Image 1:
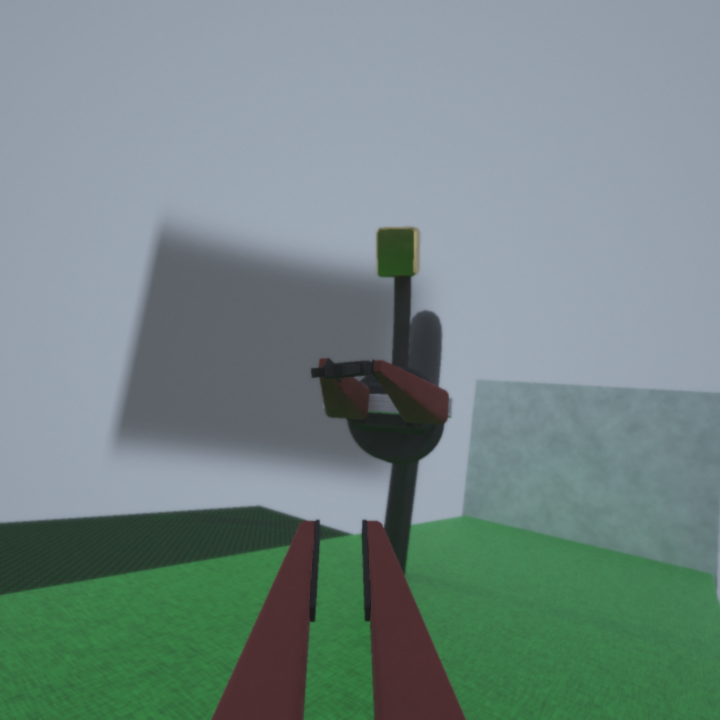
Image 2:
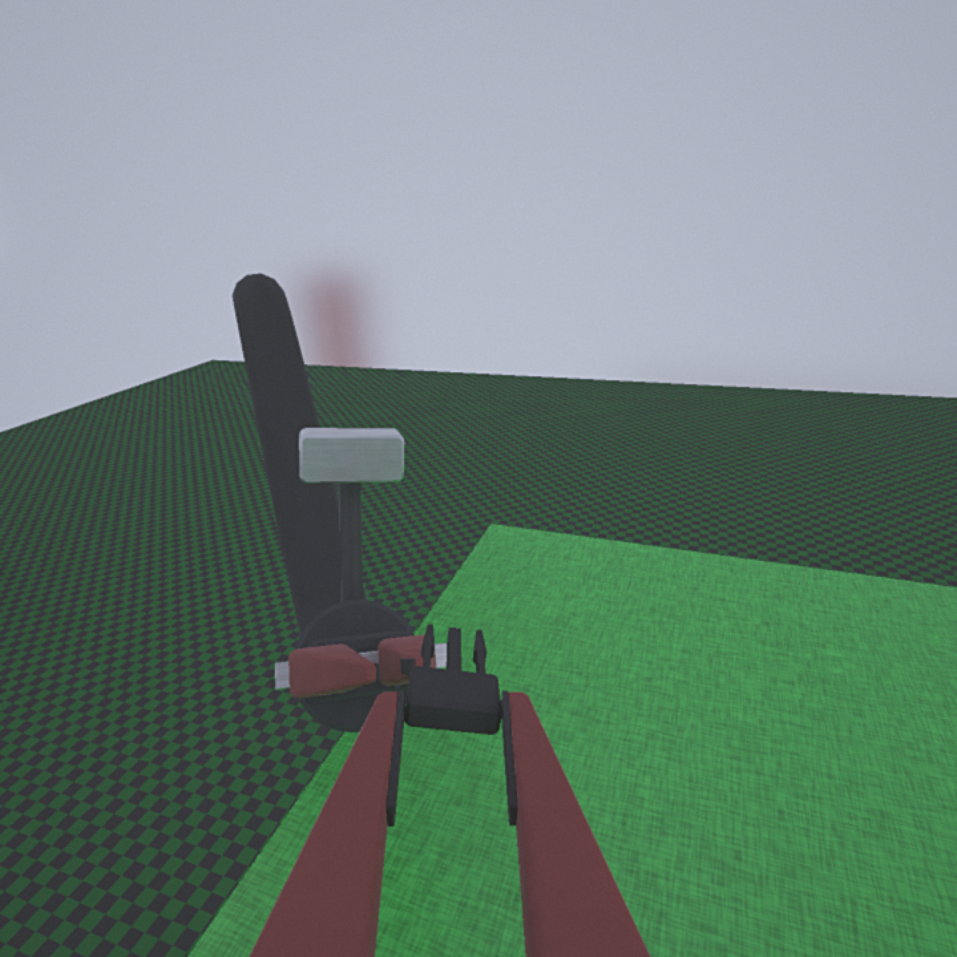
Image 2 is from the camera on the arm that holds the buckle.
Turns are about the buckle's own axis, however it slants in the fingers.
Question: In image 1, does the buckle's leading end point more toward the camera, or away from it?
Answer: toward
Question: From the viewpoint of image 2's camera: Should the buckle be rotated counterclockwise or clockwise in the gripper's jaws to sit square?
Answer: counterclockwise
